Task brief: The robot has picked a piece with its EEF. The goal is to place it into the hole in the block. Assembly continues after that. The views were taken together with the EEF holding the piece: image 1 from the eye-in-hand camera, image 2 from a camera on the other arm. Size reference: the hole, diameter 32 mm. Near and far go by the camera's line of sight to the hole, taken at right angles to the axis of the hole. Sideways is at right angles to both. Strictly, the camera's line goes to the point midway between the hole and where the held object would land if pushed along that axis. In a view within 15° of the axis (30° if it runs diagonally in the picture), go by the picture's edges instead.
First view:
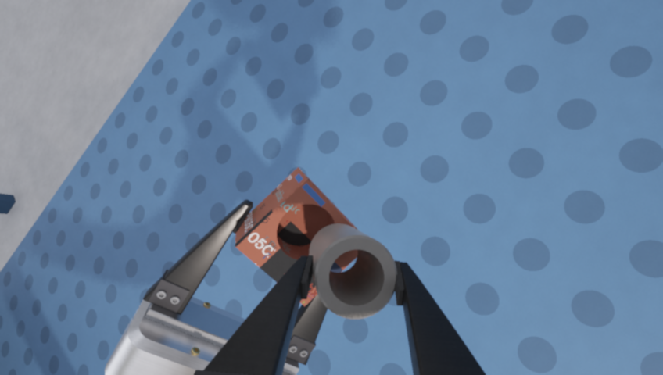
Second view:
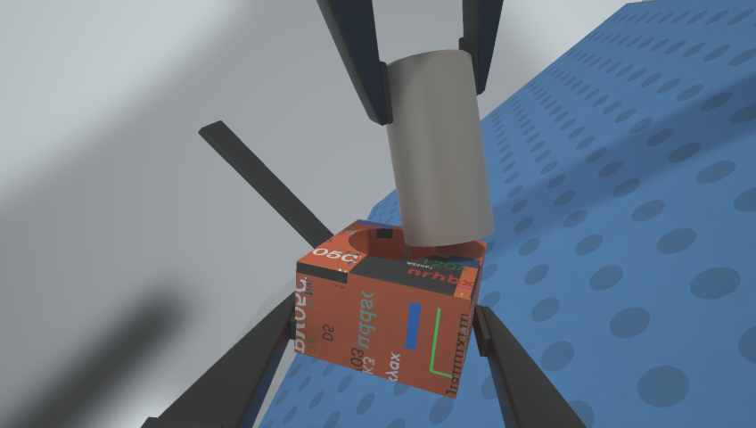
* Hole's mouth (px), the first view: [306, 232]
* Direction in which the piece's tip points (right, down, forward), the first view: [-0.10, 0.02, 1.00]
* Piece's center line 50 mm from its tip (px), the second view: [427, 92]
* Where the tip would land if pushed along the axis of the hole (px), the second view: [447, 248]
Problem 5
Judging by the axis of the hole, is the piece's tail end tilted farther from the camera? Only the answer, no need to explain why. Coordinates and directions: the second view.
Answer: Yes
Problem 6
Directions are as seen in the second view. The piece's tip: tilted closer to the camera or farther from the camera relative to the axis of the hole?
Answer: Closer
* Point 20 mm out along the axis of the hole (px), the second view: [397, 188]
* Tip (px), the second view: [449, 235]
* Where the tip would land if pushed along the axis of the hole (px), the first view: [336, 249]
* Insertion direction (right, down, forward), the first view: [-0.23, -0.23, 0.94]
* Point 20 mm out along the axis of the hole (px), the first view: [313, 247]
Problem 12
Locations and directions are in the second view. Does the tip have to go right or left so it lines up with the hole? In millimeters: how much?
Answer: Left, 19.7 mm
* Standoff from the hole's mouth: 4.9 mm
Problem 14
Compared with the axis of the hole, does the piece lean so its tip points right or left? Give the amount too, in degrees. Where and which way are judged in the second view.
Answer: Right, 15°
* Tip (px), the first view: [338, 252]
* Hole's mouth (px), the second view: [392, 242]
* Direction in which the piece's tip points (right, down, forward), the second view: [0.16, 0.98, 0.11]
